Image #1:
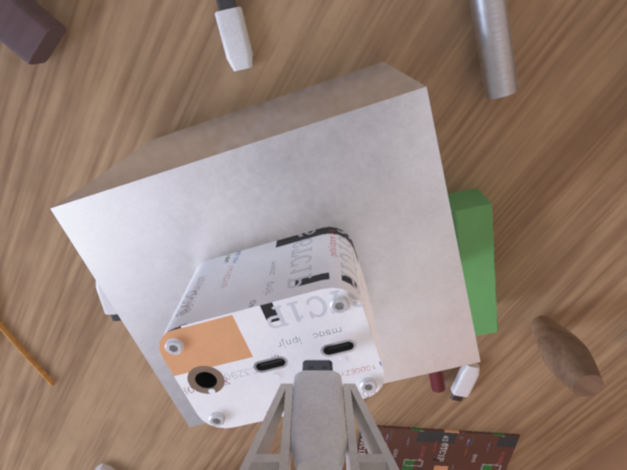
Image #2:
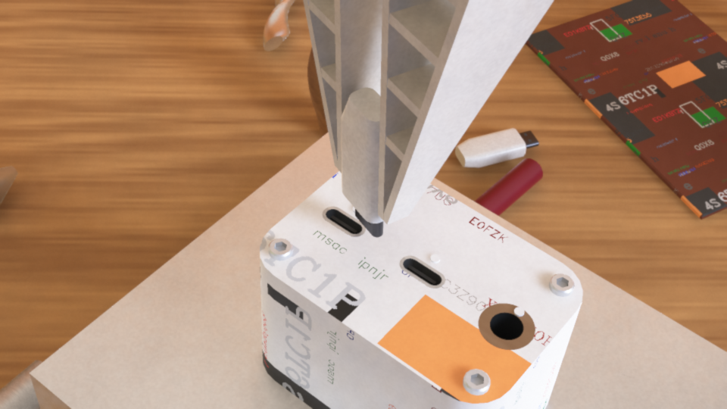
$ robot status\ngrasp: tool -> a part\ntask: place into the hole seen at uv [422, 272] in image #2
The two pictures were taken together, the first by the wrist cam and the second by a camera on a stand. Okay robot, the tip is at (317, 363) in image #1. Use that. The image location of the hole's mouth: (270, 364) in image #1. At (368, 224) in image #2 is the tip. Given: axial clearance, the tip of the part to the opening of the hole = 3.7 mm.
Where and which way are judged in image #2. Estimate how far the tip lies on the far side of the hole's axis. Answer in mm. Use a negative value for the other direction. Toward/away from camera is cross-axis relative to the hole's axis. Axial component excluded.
7.7

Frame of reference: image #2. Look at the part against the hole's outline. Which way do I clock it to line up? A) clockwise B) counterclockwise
B

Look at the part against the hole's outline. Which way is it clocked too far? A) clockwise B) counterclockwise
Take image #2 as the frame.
A

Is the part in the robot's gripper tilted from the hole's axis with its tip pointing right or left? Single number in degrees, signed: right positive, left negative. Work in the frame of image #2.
3
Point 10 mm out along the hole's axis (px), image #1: (266, 390)
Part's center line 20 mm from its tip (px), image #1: (318, 420)
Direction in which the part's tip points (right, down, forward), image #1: [0.00, -0.41, 0.91]
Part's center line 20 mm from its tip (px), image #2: (370, 155)
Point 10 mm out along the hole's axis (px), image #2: (427, 239)
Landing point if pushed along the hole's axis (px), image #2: (367, 236)
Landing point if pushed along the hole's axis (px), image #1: (317, 353)

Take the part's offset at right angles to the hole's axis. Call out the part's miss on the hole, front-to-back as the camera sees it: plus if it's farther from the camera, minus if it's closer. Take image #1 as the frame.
-5.2 mm

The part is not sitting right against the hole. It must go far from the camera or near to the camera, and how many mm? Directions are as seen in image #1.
Far from the camera, by 5.2 mm.
